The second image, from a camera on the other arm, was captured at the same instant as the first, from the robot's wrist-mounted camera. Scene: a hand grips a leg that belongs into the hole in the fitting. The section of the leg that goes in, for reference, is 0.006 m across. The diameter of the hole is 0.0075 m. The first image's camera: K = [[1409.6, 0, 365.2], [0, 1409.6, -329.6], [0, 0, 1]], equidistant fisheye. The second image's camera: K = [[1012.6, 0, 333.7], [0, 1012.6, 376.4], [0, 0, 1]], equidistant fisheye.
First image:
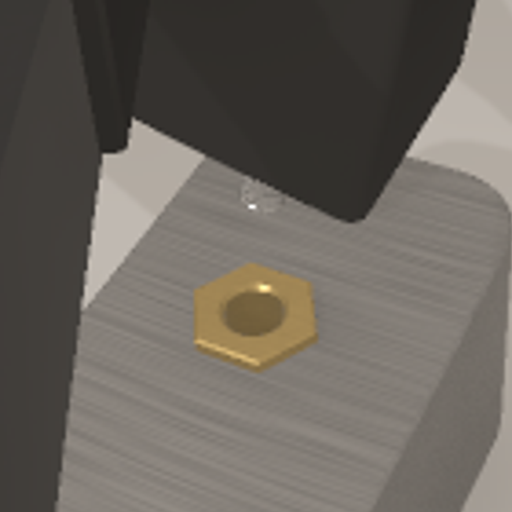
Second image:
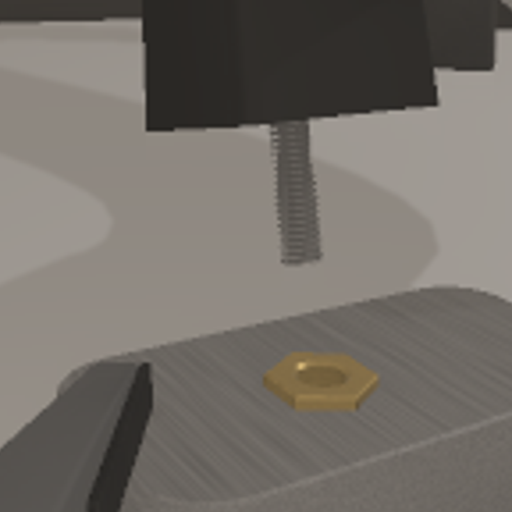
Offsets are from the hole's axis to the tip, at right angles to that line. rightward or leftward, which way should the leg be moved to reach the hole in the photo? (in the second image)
rightward

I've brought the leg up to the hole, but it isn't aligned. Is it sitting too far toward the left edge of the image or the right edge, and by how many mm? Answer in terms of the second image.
The left edge, 4 mm

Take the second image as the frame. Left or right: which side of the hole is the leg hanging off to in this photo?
left

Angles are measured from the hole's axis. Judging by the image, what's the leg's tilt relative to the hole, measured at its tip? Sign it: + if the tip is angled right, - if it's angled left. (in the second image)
8°

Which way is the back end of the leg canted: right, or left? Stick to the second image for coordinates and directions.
It's canted left.

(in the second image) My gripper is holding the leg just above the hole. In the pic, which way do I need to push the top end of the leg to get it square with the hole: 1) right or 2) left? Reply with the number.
1

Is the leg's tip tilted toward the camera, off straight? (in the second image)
Yes.

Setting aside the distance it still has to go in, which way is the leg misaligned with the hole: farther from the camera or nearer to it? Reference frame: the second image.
Nearer

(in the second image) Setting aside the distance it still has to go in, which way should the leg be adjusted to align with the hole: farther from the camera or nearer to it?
Farther

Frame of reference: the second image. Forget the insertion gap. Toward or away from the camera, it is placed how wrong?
Too much toward the camera
